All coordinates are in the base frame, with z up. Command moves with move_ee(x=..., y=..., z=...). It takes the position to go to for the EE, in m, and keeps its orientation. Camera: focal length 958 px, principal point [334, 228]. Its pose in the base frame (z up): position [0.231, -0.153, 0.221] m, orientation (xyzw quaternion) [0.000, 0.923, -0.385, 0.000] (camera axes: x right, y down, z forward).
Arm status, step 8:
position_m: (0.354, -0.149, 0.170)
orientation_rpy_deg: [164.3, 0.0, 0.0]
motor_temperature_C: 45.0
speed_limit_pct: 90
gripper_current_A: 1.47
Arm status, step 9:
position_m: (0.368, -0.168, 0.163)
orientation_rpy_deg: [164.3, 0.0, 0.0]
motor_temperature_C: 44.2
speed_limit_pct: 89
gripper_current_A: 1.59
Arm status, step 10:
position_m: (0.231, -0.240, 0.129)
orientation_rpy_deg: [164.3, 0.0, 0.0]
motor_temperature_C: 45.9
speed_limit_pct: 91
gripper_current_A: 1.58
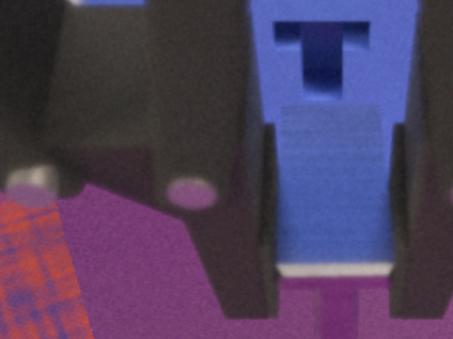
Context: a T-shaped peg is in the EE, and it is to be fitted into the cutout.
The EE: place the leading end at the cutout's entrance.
move_ee(x=0.232, y=-0.256, z=0.132)
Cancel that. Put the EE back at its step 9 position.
move_ee(x=0.368, y=-0.168, z=0.163)
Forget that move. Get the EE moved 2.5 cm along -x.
move_ee(x=0.206, y=-0.240, z=0.129)
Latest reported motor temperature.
45.9 C
